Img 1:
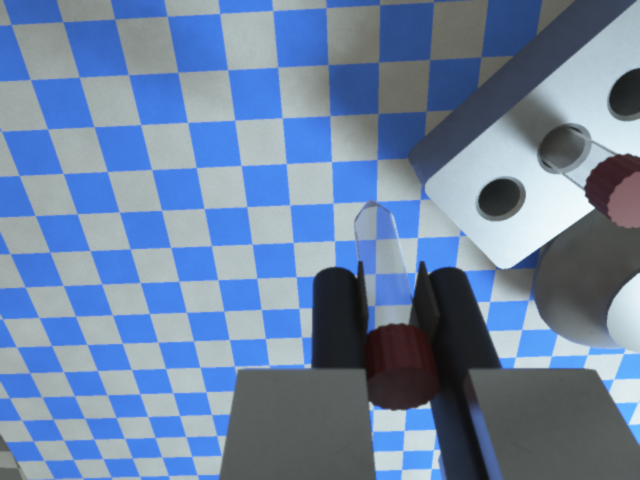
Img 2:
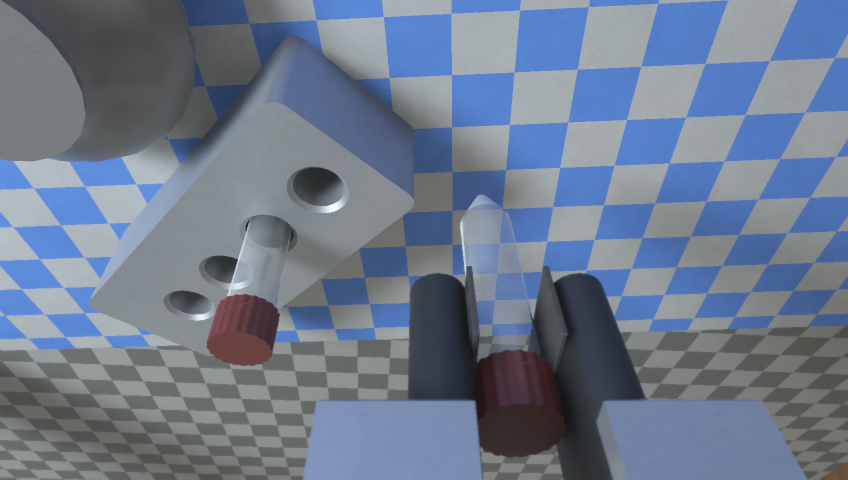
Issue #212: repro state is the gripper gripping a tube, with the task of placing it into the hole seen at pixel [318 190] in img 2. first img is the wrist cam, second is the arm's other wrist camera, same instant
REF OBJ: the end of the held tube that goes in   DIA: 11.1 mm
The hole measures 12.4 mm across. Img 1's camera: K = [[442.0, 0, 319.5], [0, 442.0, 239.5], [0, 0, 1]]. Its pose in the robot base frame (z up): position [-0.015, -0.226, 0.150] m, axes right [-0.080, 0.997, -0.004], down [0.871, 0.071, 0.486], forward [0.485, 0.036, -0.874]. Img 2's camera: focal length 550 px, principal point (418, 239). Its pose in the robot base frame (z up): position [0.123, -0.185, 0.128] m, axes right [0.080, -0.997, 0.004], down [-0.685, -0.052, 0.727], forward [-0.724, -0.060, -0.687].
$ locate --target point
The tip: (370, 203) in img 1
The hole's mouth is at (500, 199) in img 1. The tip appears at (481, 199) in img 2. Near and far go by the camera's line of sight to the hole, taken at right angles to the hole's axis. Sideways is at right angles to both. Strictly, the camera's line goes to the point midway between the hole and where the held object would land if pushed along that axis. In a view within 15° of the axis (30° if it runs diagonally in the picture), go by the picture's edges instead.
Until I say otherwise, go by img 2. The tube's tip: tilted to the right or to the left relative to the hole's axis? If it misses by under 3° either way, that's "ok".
ok
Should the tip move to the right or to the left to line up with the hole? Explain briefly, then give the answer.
Tip at (481, 199), hole at (318, 190)
Gap along the axis ≈ 3.2 mm
Pushed straight in, it lands at (480, 190)
Its miss has a component of 162.1 px to the right
Scale that way ≈ 4.19 px/mm
Offset = 162.1 / 4.19 = 38.7 mm
Answer: Left
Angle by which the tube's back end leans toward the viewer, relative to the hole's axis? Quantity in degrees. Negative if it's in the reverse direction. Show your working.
If it were straight, the tube would be seen about 43° from end-on
It's seen about 34° from end-on
Its back end leans 43 - 34 = 9° toward the viewer, so its tip points away from the viewer
Answer: +9
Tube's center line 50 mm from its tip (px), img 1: (393, 339)
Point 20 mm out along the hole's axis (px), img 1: (527, 231)
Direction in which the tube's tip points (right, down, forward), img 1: [0.00, -0.61, 0.79]
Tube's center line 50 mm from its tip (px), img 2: (508, 369)
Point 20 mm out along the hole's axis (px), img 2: (306, 253)
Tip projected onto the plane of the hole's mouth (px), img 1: (369, 199)
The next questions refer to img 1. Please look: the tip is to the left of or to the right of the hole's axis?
Left
